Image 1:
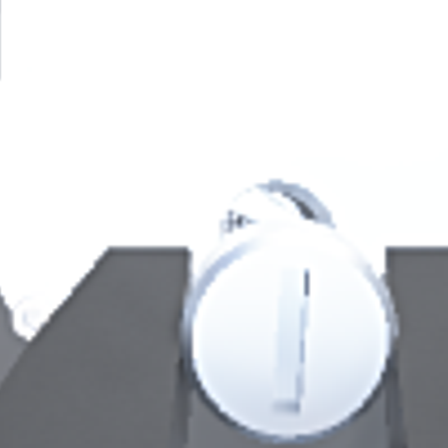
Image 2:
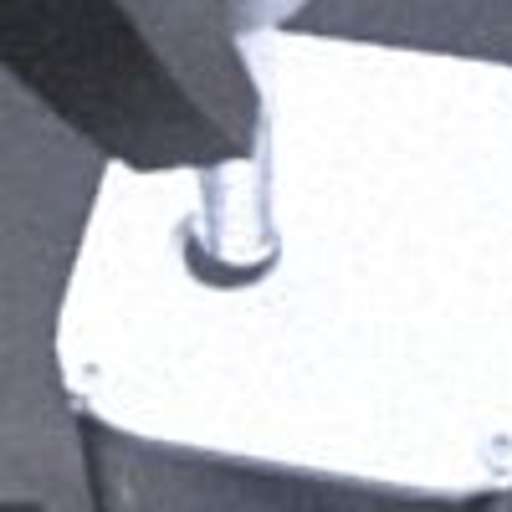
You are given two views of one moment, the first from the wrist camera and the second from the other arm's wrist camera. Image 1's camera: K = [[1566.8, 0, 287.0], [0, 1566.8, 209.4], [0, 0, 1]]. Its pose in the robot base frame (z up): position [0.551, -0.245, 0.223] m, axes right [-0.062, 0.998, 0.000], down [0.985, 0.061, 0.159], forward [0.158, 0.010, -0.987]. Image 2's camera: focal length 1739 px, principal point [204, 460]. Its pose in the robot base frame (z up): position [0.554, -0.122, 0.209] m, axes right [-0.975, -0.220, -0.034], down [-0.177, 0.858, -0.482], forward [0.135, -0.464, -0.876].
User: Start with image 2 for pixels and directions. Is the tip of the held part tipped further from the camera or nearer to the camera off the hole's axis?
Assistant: further
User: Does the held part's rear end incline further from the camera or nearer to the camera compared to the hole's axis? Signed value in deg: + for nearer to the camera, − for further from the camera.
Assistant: 3
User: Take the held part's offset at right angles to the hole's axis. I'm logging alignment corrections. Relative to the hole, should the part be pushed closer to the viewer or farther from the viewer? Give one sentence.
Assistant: It should be pushed closer to the viewer.
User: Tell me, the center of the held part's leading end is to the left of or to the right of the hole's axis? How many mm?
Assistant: right, 2 mm
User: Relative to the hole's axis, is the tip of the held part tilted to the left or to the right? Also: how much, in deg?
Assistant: right, 1°
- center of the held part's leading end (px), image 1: [262, 229]
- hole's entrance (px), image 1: [277, 239]
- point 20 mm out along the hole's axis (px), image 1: [276, 271]
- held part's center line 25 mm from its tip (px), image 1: [272, 269]
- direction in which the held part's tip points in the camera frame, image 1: [-0.06, -0.16, 0.99]
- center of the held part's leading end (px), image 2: [238, 232]
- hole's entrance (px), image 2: [225, 245]
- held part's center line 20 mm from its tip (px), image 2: [233, 134]
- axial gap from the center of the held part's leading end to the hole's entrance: 0 mm
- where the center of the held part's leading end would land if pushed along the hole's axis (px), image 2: [238, 234]
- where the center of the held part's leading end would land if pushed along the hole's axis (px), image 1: [262, 228]
